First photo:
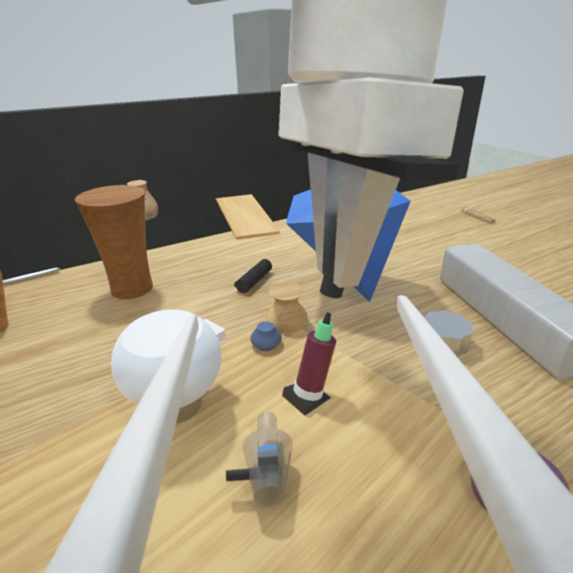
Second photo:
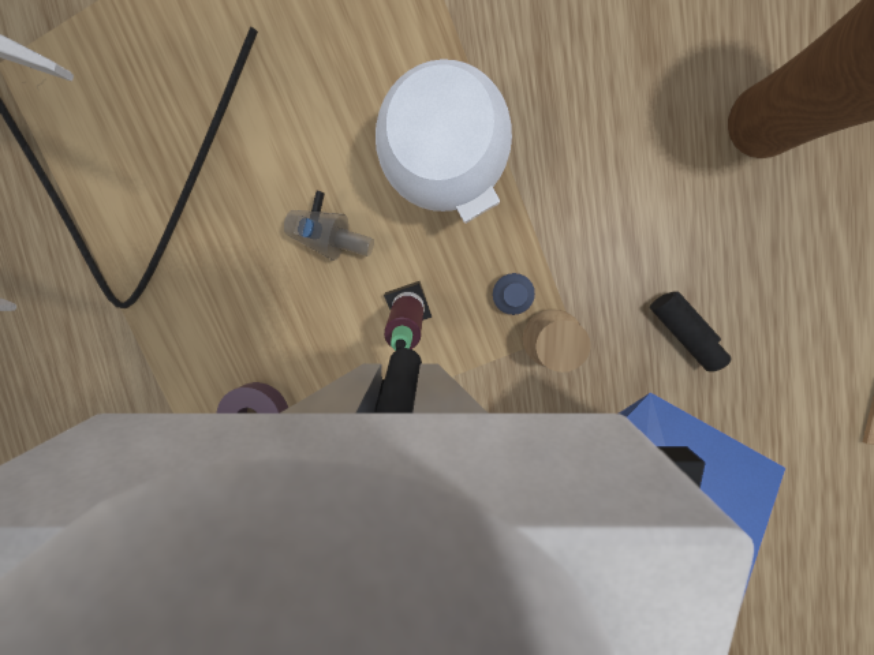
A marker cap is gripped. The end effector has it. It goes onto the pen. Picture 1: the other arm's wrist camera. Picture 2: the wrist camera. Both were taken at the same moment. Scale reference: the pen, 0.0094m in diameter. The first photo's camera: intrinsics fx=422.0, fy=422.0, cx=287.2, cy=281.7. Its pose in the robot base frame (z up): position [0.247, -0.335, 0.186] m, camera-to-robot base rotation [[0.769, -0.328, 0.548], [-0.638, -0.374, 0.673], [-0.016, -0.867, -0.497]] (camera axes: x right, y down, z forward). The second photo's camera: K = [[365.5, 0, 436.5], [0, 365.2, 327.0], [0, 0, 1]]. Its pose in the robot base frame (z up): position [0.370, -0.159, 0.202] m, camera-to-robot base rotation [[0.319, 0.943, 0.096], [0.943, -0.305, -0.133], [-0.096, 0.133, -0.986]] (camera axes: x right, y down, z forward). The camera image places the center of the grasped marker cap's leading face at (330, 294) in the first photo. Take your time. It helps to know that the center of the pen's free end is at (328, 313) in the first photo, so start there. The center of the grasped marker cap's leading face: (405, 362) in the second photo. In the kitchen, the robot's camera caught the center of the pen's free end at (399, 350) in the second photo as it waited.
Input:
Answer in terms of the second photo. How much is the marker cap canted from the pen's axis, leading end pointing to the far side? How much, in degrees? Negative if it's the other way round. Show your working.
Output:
If it were straight, the marker cap would be seen about 29° from end-on
It's seen about 29° from end-on
Its tail end leans 29 - 29 = 0°
Answer: 0

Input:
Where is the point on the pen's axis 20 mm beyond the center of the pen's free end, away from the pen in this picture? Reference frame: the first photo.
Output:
(337, 280)

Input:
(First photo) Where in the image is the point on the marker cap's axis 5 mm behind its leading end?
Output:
(332, 285)

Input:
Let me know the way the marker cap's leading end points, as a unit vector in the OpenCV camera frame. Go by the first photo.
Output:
[-0.21, 0.93, 0.32]

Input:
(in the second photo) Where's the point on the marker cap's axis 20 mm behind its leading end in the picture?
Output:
(401, 390)

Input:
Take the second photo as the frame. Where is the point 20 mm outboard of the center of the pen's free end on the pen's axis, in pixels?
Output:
(394, 374)

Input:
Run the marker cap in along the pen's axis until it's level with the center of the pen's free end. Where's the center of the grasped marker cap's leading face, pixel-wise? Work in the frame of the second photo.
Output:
(407, 350)

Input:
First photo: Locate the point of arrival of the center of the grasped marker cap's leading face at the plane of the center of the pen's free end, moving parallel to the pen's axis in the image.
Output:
(326, 310)

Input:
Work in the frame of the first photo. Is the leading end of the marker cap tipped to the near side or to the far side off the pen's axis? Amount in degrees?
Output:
0 degrees
